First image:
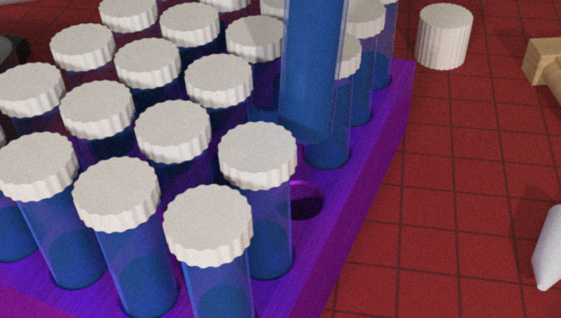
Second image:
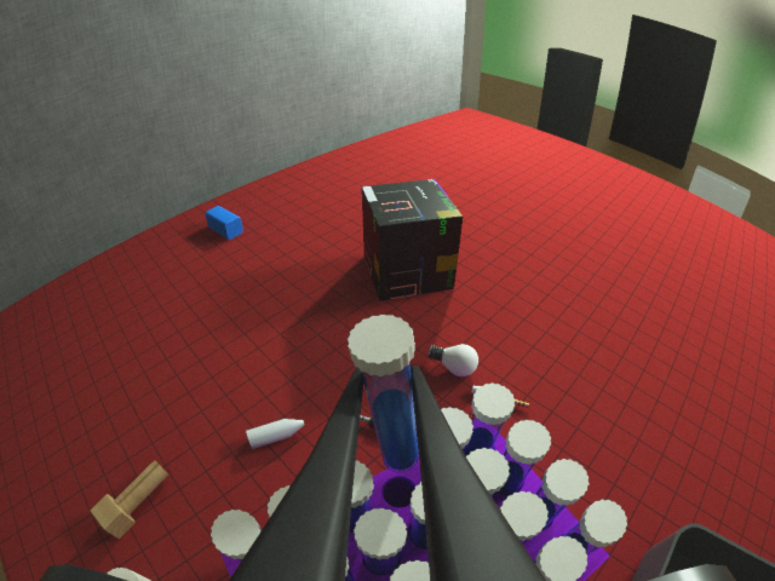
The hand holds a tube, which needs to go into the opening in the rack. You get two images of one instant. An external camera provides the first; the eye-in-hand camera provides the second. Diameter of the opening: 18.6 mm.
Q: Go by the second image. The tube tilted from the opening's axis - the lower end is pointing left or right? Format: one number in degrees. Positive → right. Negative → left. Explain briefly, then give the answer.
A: Lower end at (400, 457)
50 mm back along its center line: (391, 403)
If it were straight, that would be at (403, 402)
The difference has a component of 12.3 px left
At about 2.49 px/mm, that's 12.3 / 2.49 = 4.9 mm
Its upper end leans asin(4.9 / 50) = 6° that way, so its lower end points right
=> 6
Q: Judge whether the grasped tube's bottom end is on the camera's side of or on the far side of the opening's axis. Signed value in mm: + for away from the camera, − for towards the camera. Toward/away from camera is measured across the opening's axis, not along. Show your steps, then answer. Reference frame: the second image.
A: The second image: lower end at (400, 457), opening at (399, 492)
The first image: lower end at (304, 129), opening at (298, 199)
Let g be the gap along the axis, d the offset away from the second image's camera, and s the offset to the right in the second image
s ≈ -0.4 mm
In the second image it looks 17.5 mm out along the axis: 0.38 g + 0.93 d = 17.5
In the first image it looks 22.8 mm out along the axis: 0.69 g - 0.62 d - 0.38 s = 22.8
Solving: g = 36.4 mm, d = 4.0 mm
=> 4.0
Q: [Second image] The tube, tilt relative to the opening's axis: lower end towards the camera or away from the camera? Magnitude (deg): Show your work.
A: Lower end at (400, 457)
50 mm back along its center line: (391, 403)
If it were straight, that would be at (403, 402)
The difference has a component of 1.0 px towards the camera
At about 2.04 px/mm, that's 1.0 / 2.04 = 0.5 mm
Its upper end leans asin(0.5 / 50) = 1° that way, so its lower end points away from the camera
=> away, 1°
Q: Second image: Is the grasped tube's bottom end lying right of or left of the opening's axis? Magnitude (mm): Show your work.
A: Lower end at (400, 457), opening at (399, 492)
Gap along the axis ≈ 36.7 mm
Pushed straight in, it lands at (399, 486)
Its miss has a component of 0.6 px left
Scale that way ≈ 1.77 px/mm
Offset = 0.6 / 1.77 = 0.3 mm
=> left, 0.3 mm
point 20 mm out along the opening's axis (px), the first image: (298, 160)
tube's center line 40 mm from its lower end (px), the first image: (315, 14)
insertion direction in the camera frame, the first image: [0.03, 0.73, 0.68]
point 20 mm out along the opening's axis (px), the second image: (400, 478)
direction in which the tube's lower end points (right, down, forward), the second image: [0.10, 0.75, 0.65]
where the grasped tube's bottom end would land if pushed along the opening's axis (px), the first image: (305, 206)
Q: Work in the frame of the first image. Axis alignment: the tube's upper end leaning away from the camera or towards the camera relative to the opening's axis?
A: away
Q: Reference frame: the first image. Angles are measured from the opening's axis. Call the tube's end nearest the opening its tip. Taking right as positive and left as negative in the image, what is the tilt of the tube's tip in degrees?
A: -5°
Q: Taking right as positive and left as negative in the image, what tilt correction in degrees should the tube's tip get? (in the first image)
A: 5°
